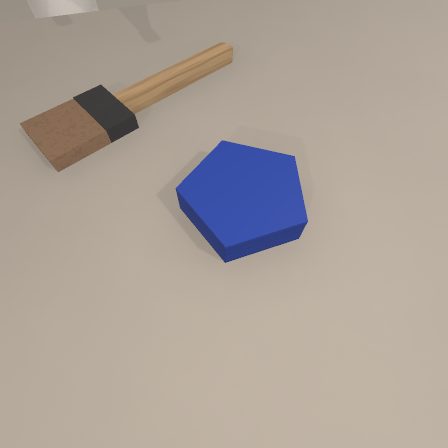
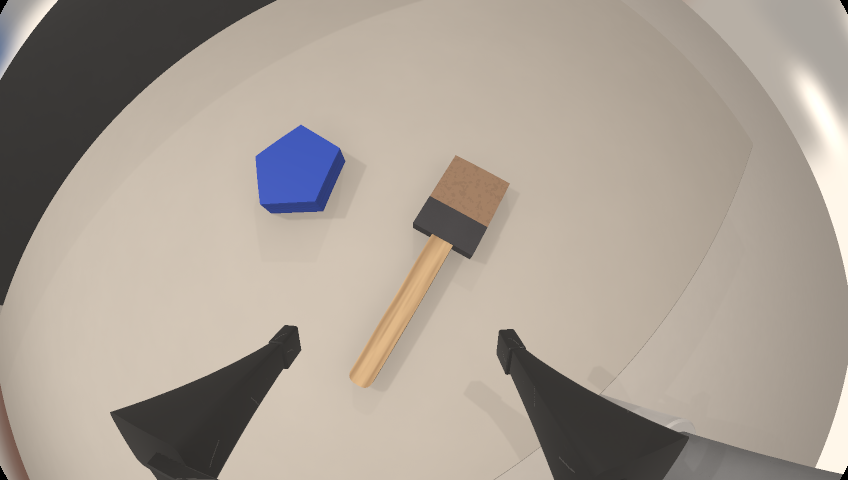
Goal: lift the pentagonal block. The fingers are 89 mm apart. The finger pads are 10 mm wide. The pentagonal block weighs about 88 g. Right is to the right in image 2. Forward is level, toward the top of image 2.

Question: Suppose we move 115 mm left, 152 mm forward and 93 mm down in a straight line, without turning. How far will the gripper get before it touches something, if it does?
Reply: About 191 mm
